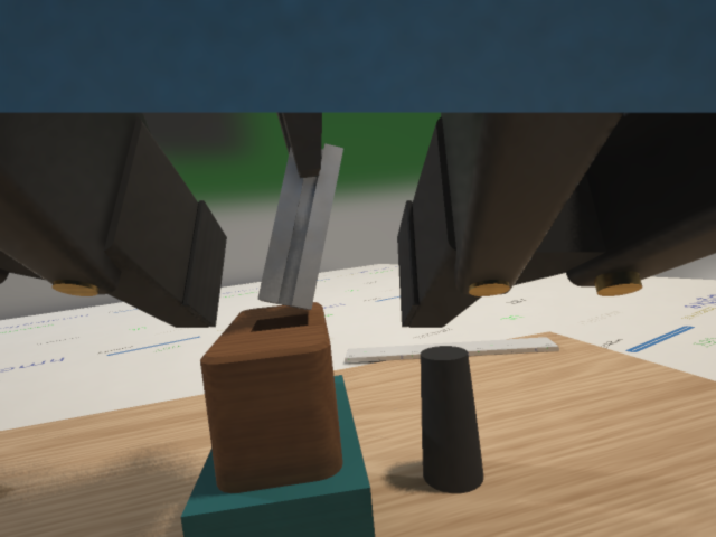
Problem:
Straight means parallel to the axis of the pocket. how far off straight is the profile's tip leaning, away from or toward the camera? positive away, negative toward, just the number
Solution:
-11°
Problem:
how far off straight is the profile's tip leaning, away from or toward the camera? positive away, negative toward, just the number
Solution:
-11°
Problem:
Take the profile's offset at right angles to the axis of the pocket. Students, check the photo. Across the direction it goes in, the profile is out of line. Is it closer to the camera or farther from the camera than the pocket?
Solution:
Farther
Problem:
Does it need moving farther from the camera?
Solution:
No.
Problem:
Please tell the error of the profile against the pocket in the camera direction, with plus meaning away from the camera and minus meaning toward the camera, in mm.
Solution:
+6.0 mm
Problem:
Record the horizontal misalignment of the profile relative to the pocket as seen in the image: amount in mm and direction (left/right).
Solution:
2.1 mm right
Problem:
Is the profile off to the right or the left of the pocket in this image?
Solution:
The right
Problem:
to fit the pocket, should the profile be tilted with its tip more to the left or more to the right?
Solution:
right
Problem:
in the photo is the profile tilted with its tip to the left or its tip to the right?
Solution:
left
